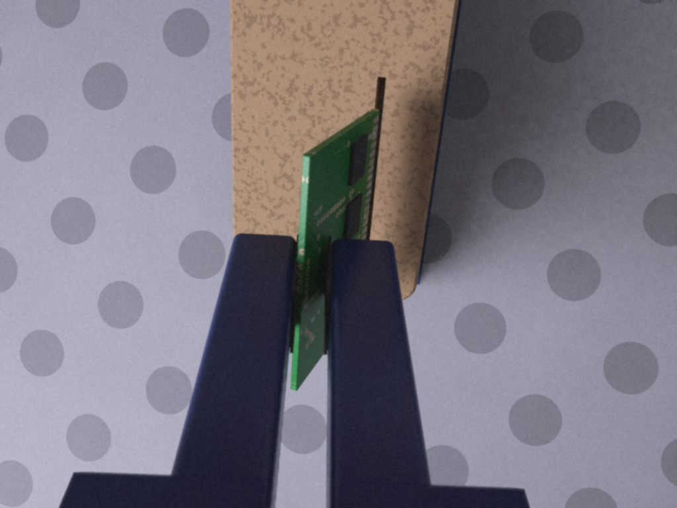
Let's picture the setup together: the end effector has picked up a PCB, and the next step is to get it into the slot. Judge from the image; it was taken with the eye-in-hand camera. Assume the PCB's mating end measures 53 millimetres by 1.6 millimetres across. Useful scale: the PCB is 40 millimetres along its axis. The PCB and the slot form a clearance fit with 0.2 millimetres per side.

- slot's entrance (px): (371, 180)
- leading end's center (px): (365, 213)
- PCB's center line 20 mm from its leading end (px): (336, 244)
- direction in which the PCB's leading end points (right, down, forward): [0.36, -0.40, 0.84]
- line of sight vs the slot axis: 23 deg
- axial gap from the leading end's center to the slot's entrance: 0.92 cm
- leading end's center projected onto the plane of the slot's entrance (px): (370, 199)

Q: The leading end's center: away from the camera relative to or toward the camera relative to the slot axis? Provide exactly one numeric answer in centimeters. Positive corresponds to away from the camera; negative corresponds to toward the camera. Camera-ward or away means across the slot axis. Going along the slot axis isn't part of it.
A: 0.50

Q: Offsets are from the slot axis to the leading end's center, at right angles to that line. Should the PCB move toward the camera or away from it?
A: toward
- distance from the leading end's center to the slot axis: 0.52 cm
